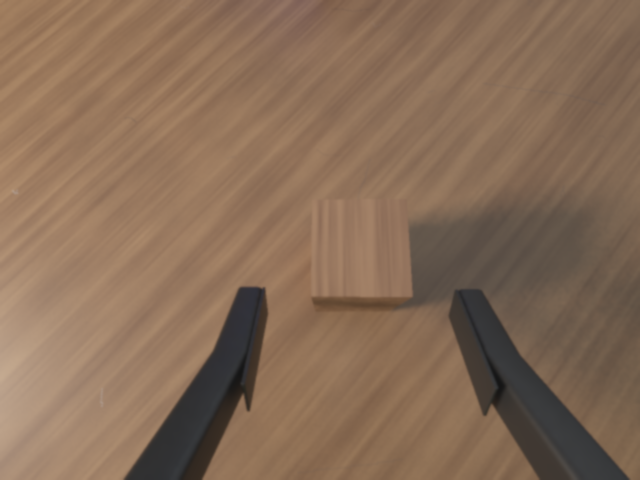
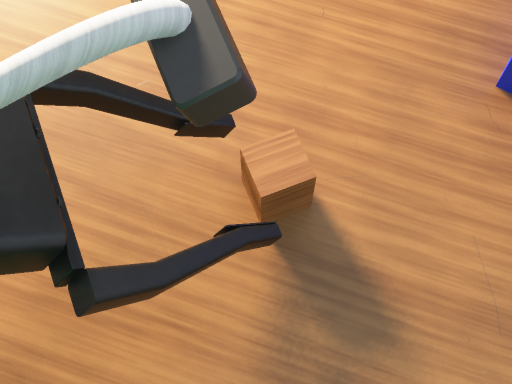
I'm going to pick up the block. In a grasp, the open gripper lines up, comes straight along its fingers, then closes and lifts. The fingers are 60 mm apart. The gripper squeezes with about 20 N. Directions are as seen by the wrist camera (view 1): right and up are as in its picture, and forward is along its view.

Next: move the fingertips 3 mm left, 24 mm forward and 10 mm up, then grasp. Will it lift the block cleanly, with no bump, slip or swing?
Yes
